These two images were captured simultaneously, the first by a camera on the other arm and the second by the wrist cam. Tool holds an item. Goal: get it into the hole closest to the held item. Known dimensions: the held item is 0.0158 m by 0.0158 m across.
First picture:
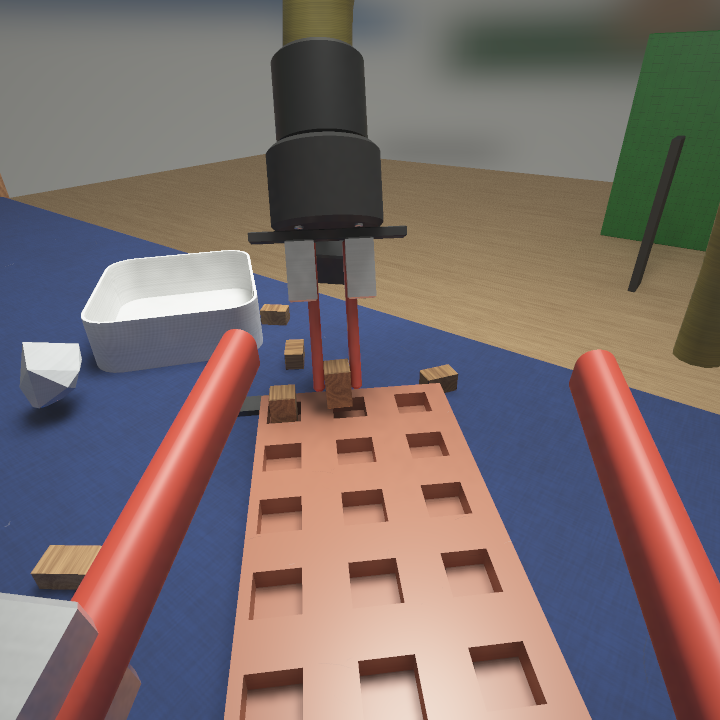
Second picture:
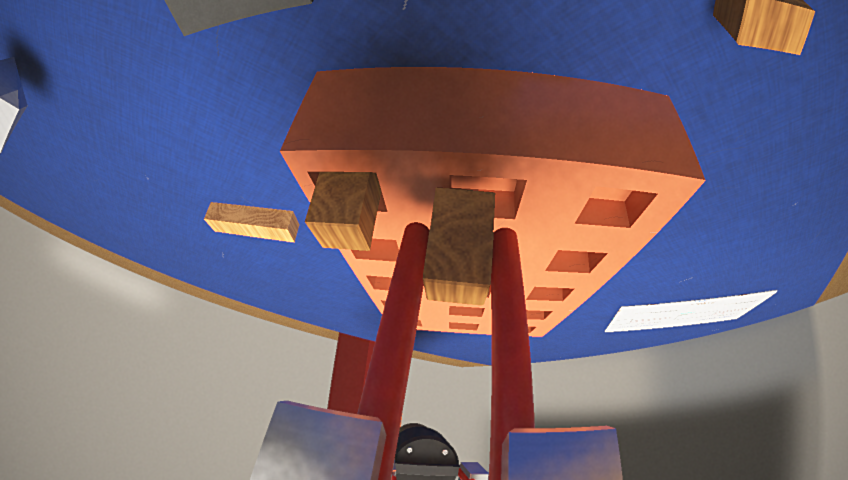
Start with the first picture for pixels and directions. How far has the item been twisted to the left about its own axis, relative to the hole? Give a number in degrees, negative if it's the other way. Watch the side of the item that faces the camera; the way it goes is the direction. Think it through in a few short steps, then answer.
Across its leading end, its midline runs from [328, 402] to [350, 399]
Matched to the hole, that would run from [328, 402] to [350, 399]
So it's rolled about 0°
Final answer: 0
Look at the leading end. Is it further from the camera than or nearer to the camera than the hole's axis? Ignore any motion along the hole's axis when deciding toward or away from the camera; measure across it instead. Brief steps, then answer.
The first picture: leading end at [339, 400], hole at [349, 407]
The second picture: leading end at [464, 204], hole at [485, 199]
Let g be the gap along the axis, d the offset away from the first picture's camera, and s the offset to the right in the first picture
s ≈ -6.2 mm
In the first picture it looks 4.3 mm out along the axis: 0.8 g + 0.6 d + 0.01 s = 4.3
In the second picture it looks 1.7 mm out along the axis: 0.83 g - 0.55 d + 0.07 s = 1.7
Solving: g = 3.9 mm, d = 2.0 mm
Final answer: further
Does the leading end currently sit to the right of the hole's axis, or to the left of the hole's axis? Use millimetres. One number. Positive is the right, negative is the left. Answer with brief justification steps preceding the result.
Leading end at [339, 400], hole at [349, 407]
Gap along the axis ≈ 3.9 mm
Pushed straight in, it lands at [339, 405]
Its miss has a component of 9.5 px to the left
Scale that way ≈ 1.55 px/mm
Offset = 9.5 / 1.55 = 6.1 mm
Final answer: -6.1
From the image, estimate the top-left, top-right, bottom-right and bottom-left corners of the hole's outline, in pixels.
[331, 398], [363, 396], [367, 416], [333, 418]
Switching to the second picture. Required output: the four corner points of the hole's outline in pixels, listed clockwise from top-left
[449, 175], [527, 180], [515, 219], [449, 215]
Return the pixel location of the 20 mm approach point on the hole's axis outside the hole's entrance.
[483, 261]
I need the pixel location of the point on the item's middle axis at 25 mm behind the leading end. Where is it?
[456, 288]
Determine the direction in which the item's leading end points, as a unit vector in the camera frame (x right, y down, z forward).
[0.14, -0.89, 0.44]
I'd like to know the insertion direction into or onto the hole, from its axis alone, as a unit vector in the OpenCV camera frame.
[0.10, -0.89, 0.45]
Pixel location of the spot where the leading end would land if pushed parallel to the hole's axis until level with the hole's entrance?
[465, 193]
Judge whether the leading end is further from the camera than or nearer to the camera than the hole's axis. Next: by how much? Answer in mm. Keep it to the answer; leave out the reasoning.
nearer, 2.6 mm
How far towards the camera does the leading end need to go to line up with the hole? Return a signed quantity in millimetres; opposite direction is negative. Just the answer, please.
-2.6
